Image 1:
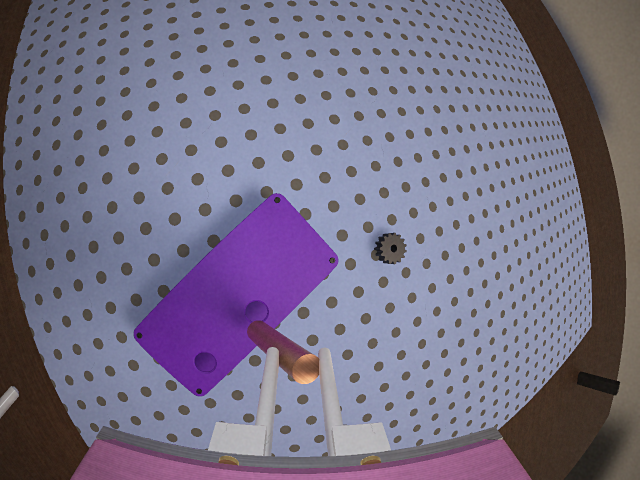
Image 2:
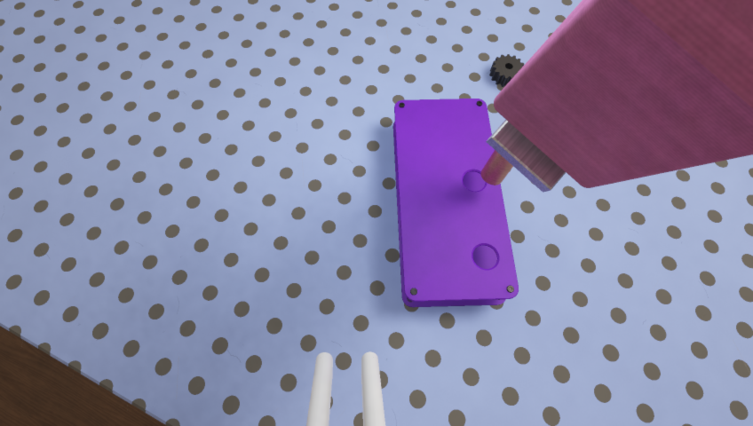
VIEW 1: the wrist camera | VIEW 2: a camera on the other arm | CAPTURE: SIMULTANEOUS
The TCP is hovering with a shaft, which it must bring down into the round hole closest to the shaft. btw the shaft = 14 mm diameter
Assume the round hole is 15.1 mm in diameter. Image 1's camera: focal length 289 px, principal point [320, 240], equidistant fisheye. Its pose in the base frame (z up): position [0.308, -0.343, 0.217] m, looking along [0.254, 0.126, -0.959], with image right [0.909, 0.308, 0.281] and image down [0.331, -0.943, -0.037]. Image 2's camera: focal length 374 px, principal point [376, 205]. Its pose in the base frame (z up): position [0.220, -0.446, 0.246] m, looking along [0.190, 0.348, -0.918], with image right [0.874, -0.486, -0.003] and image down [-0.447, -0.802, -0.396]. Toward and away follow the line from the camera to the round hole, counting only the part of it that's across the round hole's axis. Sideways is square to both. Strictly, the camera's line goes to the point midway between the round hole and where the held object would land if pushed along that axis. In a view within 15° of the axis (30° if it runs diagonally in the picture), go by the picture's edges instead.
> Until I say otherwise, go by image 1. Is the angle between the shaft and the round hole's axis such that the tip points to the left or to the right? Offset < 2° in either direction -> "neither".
Left

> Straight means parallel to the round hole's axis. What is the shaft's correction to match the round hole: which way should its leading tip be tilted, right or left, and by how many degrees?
Right, 14 degrees

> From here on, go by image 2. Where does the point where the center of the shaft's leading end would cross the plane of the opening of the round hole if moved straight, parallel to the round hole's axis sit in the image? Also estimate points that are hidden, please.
[484, 188]

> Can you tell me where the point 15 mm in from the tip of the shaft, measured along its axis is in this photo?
[502, 160]

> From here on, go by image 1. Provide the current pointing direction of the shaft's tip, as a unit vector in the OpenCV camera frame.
[-0.51, 0.02, 0.86]

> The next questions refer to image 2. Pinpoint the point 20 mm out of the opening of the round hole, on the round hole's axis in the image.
[482, 165]

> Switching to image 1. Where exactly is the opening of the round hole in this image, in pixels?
[256, 312]

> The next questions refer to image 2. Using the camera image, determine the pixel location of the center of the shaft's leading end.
[491, 176]

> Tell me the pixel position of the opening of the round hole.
[474, 180]

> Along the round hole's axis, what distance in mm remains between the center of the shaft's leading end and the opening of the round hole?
17.5 mm

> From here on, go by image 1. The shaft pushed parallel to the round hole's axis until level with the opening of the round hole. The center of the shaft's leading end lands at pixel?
[256, 324]

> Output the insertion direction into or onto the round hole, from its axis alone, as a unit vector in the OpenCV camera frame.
[-0.28, 0.04, 0.96]

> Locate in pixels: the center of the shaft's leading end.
[257, 331]

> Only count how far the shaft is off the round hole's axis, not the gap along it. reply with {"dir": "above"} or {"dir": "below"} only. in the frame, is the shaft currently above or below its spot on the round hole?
{"dir": "below"}

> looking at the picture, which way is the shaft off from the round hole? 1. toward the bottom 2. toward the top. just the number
1

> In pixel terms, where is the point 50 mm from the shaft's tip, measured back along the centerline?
[292, 358]

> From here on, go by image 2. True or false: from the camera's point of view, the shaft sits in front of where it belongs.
True

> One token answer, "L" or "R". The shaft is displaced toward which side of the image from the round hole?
R

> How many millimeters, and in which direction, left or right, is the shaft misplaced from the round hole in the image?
8.1 mm, right
